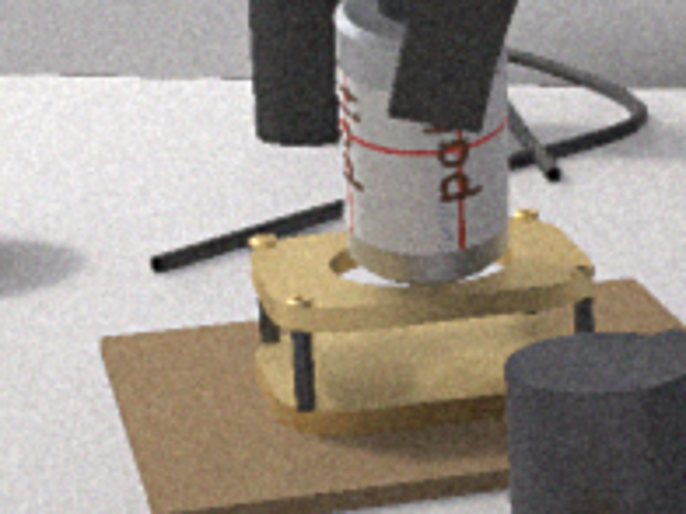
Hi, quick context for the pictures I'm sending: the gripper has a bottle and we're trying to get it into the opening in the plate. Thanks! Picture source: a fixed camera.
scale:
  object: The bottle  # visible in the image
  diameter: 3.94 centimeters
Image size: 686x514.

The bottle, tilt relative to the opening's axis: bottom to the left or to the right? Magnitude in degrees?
Left, 1°
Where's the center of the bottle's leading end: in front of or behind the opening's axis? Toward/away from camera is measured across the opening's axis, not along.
In front
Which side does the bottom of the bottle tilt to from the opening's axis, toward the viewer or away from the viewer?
Away
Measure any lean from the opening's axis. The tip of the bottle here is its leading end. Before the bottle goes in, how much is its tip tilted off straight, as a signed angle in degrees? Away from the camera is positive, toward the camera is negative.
+15°
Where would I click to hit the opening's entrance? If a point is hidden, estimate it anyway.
[421, 259]
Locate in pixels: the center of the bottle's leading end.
[428, 247]
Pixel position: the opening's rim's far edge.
[420, 234]
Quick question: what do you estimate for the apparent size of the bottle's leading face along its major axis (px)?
145 px
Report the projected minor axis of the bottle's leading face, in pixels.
74 px
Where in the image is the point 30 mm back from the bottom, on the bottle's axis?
[424, 138]
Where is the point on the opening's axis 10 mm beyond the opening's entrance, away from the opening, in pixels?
[419, 220]
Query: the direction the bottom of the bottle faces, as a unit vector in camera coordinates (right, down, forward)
[-0.01, 0.89, 0.46]
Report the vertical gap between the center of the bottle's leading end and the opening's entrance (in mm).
6 mm
